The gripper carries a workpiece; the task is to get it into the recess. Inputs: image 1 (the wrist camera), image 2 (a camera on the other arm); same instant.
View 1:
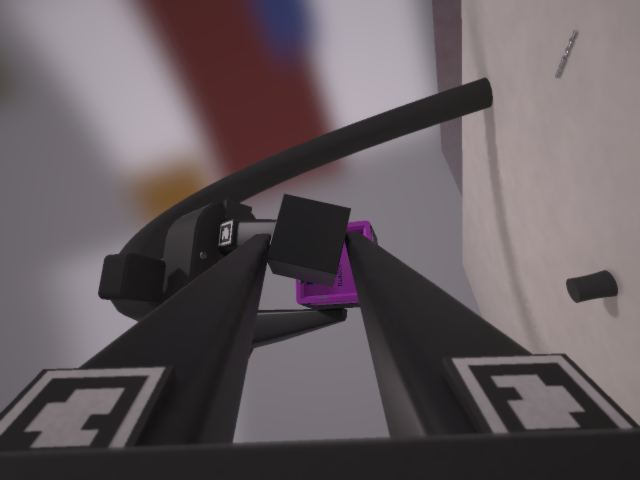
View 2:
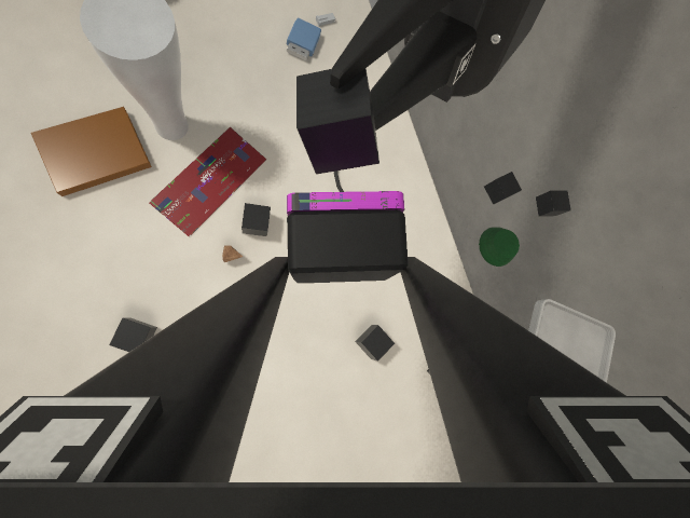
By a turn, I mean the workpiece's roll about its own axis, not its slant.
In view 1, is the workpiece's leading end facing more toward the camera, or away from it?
away

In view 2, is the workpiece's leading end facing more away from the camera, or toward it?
toward

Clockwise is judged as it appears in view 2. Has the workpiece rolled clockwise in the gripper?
no

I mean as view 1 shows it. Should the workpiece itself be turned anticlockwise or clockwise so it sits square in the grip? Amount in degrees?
anticlockwise, 14.4°
